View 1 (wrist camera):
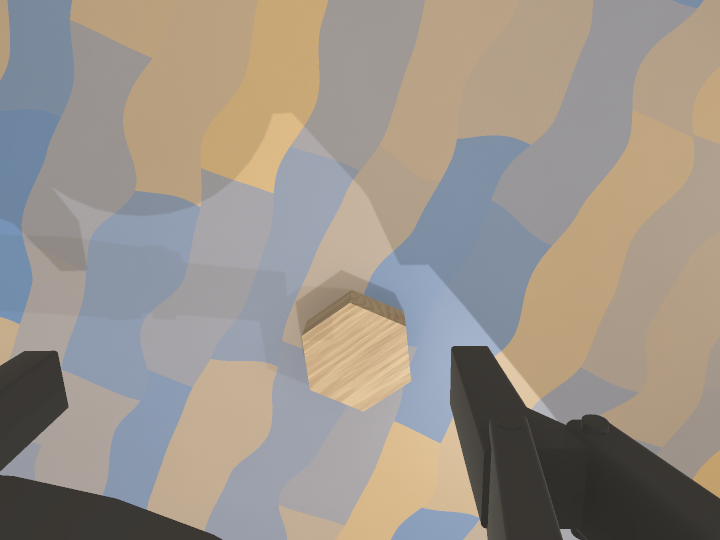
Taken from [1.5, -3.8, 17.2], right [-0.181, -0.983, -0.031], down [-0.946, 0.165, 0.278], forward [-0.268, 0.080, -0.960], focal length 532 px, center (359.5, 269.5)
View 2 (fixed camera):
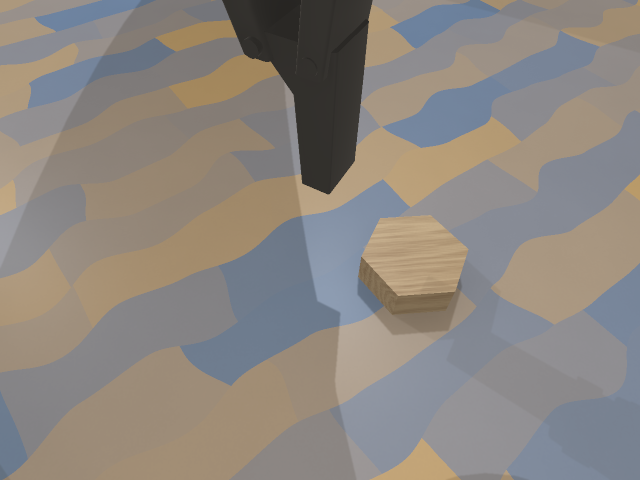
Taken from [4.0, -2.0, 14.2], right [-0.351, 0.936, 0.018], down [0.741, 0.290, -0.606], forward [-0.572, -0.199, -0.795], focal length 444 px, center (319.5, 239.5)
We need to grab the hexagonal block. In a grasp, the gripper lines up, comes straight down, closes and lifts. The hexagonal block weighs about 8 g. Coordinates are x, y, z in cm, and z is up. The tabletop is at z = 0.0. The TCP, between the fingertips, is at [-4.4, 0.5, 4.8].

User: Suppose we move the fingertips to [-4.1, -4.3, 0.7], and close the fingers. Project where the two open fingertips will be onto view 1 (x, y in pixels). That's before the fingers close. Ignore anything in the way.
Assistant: [267, 290] and [581, 286]

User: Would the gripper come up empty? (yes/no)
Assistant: yes
